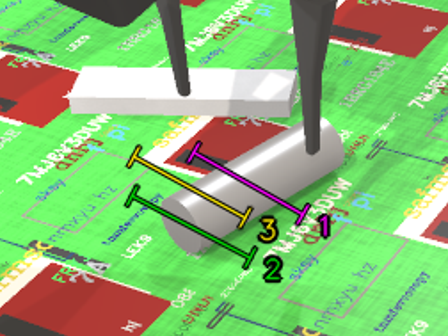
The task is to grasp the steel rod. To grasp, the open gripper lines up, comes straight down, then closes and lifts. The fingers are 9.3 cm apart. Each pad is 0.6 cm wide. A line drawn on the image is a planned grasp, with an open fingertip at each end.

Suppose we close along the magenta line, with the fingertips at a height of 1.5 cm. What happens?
It's held firmly, and lifts cleanly.
